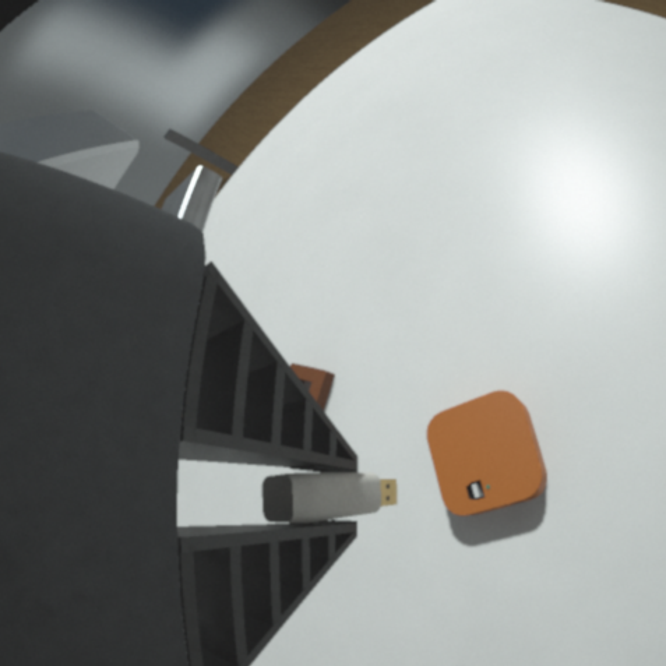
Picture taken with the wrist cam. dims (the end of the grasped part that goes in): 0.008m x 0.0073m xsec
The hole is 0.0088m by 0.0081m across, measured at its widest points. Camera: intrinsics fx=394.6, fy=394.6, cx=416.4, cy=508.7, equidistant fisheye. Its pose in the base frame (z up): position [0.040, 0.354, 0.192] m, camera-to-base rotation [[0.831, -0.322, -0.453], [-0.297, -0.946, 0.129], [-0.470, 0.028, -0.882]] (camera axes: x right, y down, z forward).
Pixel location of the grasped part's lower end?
(387,491)

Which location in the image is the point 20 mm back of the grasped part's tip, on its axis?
(348,494)

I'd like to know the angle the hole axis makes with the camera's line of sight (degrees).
20°

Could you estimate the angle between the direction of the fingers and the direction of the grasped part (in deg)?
4°

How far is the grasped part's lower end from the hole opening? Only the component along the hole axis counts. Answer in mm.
72.3 mm

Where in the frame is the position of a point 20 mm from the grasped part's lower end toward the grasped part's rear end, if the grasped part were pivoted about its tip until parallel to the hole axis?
(347,490)

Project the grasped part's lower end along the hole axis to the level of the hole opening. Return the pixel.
(468,493)

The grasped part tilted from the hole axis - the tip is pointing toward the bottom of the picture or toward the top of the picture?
up

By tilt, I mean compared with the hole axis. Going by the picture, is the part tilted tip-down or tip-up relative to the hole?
tip-up

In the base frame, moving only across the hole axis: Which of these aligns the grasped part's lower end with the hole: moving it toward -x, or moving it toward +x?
+x

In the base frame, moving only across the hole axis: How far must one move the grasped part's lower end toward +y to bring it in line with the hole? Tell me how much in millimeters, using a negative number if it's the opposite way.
+0.2

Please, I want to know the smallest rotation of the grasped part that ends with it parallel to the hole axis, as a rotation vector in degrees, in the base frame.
[-3, 0, 0]

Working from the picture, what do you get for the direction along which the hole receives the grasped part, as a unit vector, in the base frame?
[0.00, 0.00, -1.00]

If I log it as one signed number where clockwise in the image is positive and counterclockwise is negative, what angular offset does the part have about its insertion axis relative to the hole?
16°

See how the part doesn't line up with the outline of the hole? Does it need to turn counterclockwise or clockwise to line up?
counterclockwise

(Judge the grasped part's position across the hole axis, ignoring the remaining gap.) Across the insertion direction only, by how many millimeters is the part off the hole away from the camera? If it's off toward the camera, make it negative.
+3.1 mm

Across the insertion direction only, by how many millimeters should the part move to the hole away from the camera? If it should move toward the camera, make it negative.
-3.1 mm

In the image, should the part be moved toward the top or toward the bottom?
Top

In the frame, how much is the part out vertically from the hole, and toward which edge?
1.4 mm, toward the bottom edge

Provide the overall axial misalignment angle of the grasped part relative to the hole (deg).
3°
